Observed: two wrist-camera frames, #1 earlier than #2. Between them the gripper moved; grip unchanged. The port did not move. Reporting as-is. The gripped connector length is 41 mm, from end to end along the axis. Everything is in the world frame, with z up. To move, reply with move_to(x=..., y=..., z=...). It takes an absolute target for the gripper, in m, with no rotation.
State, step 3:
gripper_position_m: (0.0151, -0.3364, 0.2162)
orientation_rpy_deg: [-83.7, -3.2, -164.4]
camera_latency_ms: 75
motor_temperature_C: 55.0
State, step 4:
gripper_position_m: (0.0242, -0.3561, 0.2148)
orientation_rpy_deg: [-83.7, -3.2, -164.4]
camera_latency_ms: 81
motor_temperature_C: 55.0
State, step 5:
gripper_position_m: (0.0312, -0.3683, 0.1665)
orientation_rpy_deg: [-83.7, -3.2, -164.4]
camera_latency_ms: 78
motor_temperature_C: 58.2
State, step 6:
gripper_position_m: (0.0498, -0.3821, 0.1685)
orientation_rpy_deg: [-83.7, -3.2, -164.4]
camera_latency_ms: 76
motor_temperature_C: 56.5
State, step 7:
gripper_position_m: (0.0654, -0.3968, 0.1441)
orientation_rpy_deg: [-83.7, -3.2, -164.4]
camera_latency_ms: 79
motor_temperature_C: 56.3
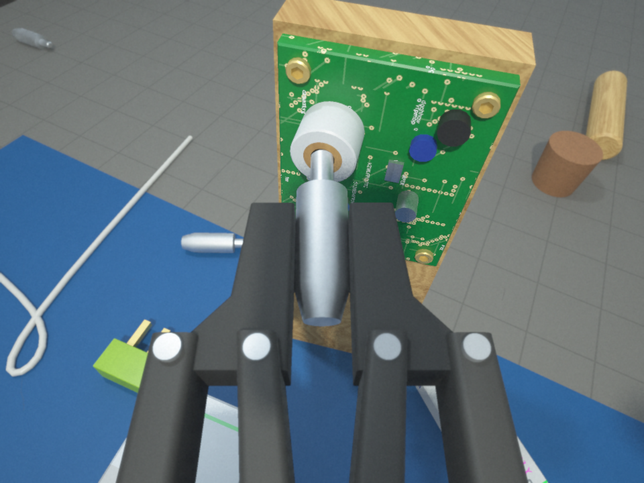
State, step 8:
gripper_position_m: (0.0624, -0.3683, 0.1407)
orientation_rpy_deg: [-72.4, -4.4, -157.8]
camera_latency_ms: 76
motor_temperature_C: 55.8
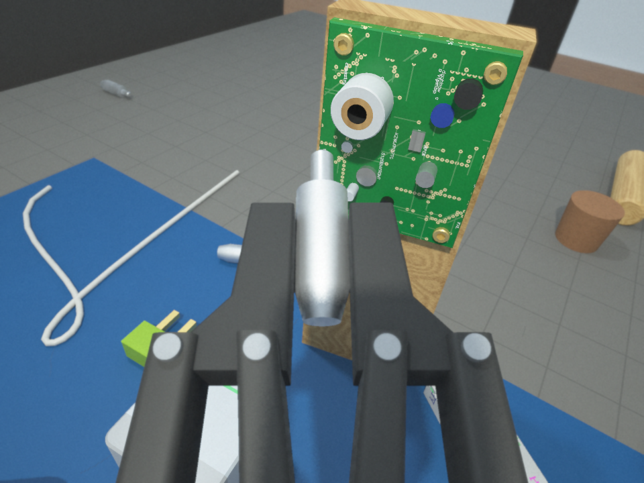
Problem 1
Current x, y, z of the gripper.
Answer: (0.0624, -0.3683, 0.1407)
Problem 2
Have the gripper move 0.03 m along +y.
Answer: move_to(x=0.0624, y=-0.3383, z=0.1407)
